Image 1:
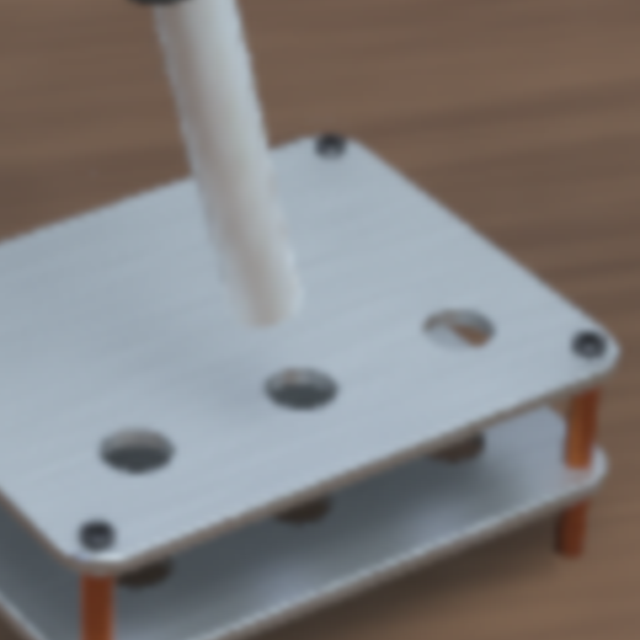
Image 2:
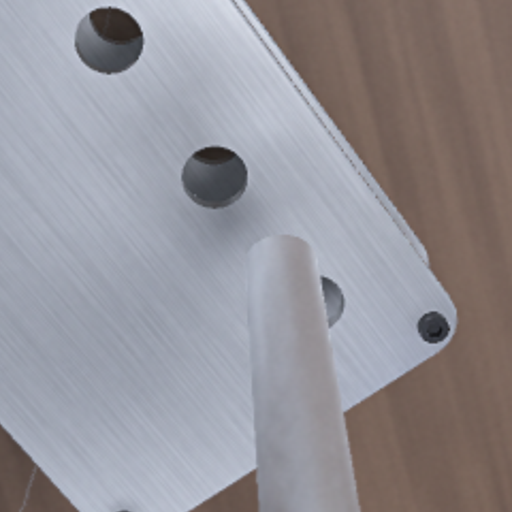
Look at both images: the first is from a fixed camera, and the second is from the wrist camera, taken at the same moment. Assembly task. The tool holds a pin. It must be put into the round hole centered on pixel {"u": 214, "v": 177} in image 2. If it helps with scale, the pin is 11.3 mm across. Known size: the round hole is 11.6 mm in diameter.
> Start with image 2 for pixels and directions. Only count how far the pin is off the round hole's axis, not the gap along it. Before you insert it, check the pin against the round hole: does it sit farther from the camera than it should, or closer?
Farther

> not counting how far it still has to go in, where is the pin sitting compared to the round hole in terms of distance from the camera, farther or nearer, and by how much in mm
farther, 7 mm

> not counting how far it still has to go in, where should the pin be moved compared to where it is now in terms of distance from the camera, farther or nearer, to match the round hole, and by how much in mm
nearer, 7 mm

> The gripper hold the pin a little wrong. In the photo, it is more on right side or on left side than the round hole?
Right side

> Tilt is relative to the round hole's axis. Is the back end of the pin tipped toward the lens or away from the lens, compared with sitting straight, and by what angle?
Away from the lens, 12°
